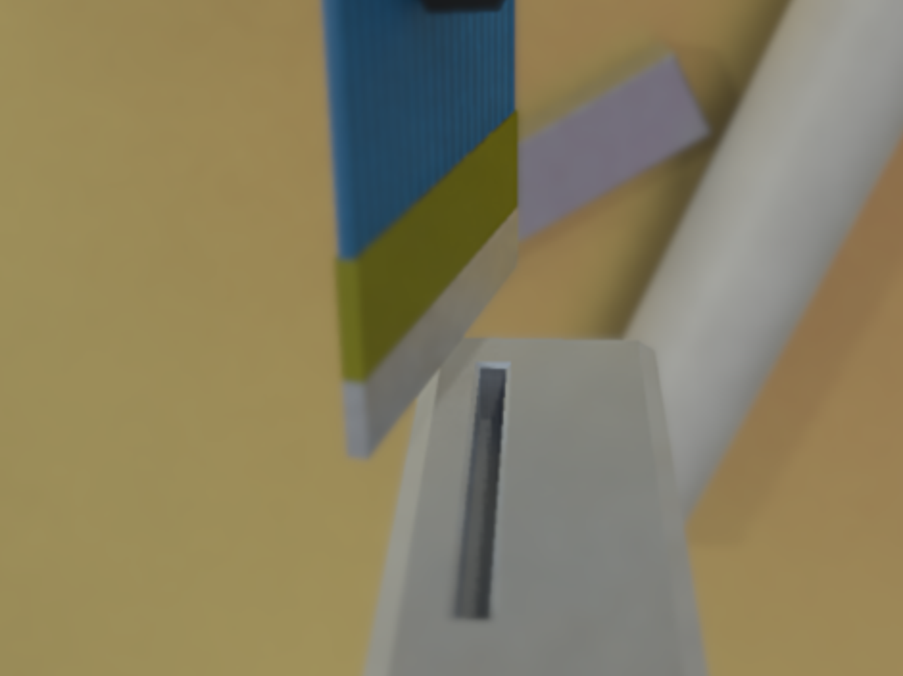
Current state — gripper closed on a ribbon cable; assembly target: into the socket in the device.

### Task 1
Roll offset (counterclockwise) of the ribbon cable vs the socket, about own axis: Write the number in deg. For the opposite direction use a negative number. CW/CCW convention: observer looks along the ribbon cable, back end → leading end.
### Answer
-15
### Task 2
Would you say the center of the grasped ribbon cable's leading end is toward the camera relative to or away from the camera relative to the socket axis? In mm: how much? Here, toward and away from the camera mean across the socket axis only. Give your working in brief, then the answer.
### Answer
Leading end at (445, 347), socket at (483, 469)
Gap along the axis ≈ 5.2 mm
Pushed straight in, it lands at (447, 429)
Its miss has a component of 40.9 px away from the camera
Scale that way ≈ 8.75 px/mm
Offset = 40.9 / 8.75 = 4.7 mm
=> 4.7 mm away
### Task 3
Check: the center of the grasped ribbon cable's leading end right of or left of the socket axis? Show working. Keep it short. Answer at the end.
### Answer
Leading end at (445, 347), socket at (483, 469)
Gap along the axis ≈ 5.2 mm
Pushed straight in, it lands at (447, 429)
Its miss has a component of 36.2 px left
Scale that way ≈ 17.89 px/mm
Offset = 36.2 / 17.89 = 2.0 mm
=> Left
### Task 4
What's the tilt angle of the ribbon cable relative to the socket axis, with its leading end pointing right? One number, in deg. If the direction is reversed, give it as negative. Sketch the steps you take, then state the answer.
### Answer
Leading end at (445, 347)
10 mm back along its center line: (441, 172)
If it were straight, that would be at (441, 172)
The difference has a component of 0.0 px right
At about 19.33 px/mm, that's 0.0 / 19.33 = 0.0 mm
Its back end leans asin(0.0 / 10) = 0° that way
=> 0
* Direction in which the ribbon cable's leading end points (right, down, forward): [-0.01, 0.87, 0.49]
